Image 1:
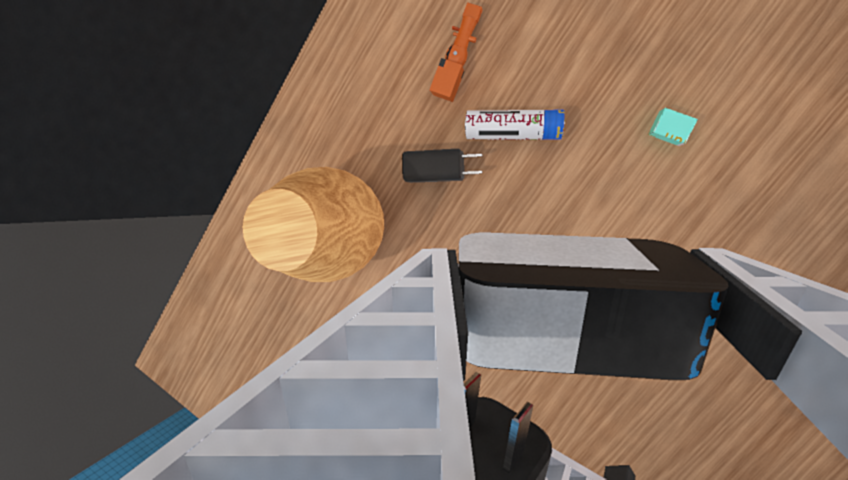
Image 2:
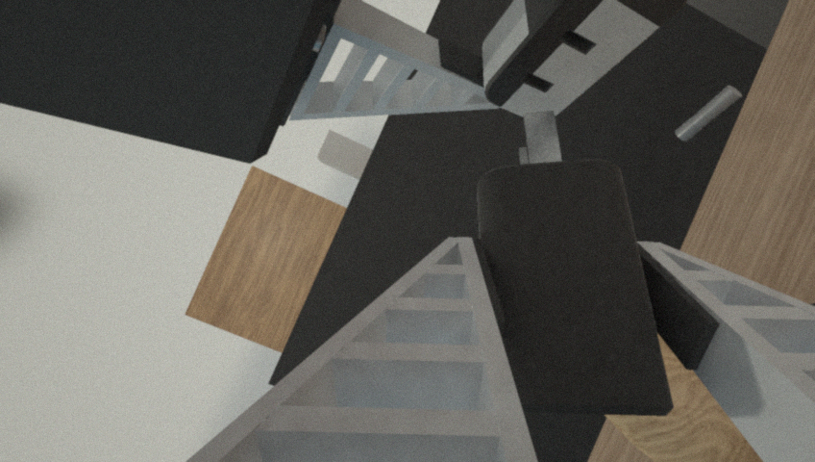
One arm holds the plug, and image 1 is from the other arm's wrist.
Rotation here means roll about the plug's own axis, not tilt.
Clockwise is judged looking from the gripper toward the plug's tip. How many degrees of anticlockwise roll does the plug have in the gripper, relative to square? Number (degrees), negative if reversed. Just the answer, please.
+10
